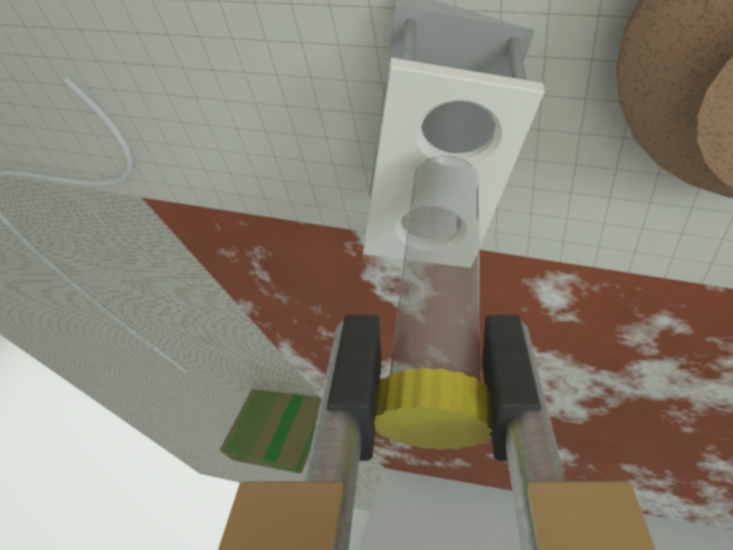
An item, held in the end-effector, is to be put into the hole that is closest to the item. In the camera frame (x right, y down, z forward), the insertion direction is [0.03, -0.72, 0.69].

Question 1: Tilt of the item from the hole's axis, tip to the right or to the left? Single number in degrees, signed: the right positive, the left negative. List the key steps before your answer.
Tip at (446, 177)
50 mm back along its center line: (439, 299)
If it were straight, that would be at (446, 299)
The difference has a component of 6.8 px to the left
At about 3.42 px/mm, that's 6.8 / 3.42 = 2.0 mm
Its back end leans asin(2.0 / 50) = 2° that way, so its tip points to the right
Final answer: 2
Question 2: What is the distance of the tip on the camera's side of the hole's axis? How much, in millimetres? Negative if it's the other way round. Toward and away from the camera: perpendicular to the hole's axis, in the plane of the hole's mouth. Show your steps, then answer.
Tip at (446, 177), hole at (458, 135)
Gap along the axis ≈ 10.6 mm
Pushed straight in, it lands at (446, 157)
Its miss has a component of 22.0 px further from the camera
Scale that way ≈ 2.04 px/mm
Offset = 22.0 / 2.04 = 10.8 mm
Final answer: -10.8
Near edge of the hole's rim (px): (458, 104)
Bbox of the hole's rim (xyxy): [420, 104, 496, 162]
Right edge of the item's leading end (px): (475, 178)
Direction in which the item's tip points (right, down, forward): [0.07, -0.72, 0.69]
